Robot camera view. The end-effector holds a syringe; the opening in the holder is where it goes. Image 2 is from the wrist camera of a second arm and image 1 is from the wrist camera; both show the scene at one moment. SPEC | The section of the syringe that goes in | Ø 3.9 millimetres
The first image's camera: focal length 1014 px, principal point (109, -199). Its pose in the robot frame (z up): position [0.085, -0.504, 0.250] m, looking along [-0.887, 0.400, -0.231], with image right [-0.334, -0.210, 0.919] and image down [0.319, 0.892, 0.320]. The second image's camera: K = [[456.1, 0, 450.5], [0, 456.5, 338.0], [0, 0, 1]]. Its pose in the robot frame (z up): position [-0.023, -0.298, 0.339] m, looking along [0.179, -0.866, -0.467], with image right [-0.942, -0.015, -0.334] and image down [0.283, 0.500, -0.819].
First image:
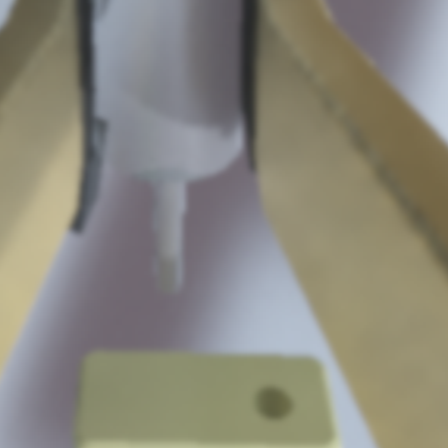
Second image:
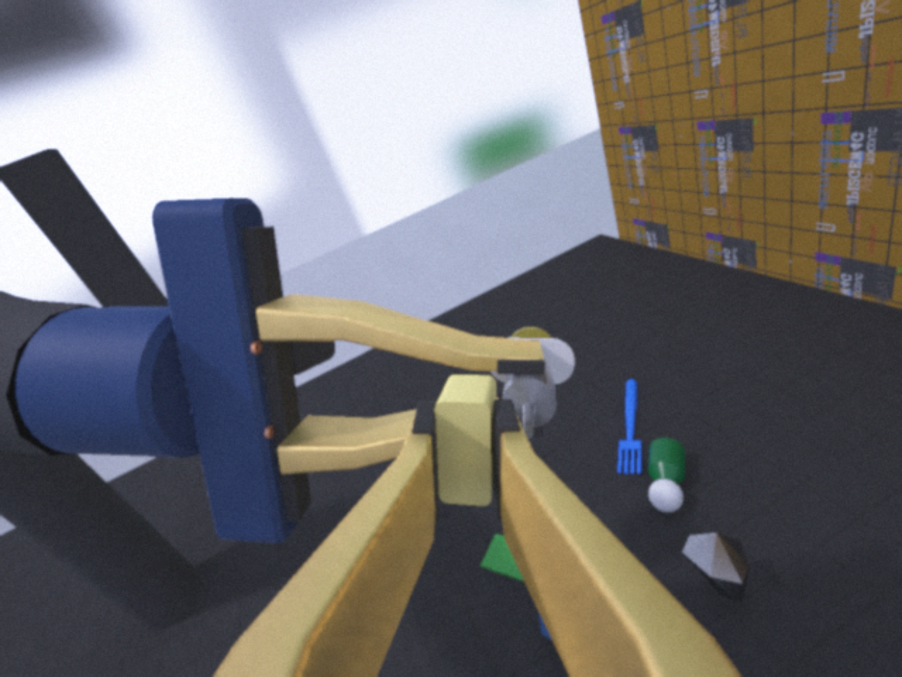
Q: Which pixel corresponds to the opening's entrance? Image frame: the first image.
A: (272, 402)
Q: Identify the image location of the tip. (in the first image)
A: (168, 284)
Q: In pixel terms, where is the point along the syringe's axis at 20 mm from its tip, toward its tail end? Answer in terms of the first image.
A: (167, 144)
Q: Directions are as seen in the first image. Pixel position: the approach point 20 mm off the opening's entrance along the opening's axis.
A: (275, 248)
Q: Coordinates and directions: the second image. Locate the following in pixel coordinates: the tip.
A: (527, 433)
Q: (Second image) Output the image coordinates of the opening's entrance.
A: (469, 396)
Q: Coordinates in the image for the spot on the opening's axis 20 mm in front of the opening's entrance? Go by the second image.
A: (477, 372)
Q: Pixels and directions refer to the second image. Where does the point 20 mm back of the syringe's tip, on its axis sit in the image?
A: (528, 405)
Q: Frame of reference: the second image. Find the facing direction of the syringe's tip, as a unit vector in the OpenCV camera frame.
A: [-0.18, 0.28, -0.94]
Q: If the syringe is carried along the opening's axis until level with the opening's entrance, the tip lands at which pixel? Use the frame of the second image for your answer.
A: (527, 435)
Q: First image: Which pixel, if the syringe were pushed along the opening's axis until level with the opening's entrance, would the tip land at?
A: (168, 292)
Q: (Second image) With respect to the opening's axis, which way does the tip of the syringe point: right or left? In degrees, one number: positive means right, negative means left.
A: 0
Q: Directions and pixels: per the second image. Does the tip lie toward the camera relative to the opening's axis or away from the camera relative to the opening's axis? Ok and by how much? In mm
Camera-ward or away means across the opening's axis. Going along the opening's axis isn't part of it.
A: away, 8.9 mm
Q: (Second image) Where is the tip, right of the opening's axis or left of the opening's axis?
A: right
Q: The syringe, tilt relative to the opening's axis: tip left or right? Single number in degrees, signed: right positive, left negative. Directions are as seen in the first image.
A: 0
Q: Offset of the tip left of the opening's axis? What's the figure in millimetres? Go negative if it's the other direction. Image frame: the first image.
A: 12.3
